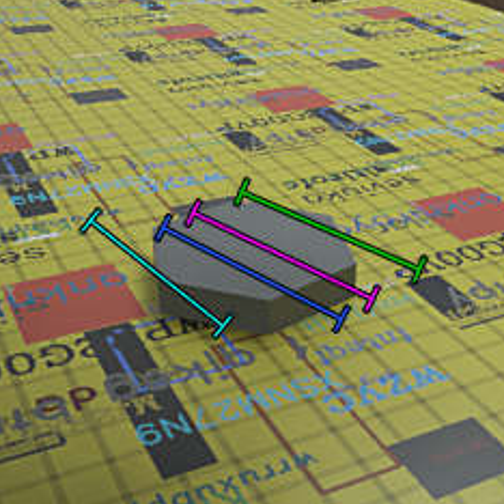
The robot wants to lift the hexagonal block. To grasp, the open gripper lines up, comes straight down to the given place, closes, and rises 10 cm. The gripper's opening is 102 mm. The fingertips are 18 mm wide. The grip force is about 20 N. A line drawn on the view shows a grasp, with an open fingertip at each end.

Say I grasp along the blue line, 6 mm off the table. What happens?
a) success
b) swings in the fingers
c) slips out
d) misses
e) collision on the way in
a
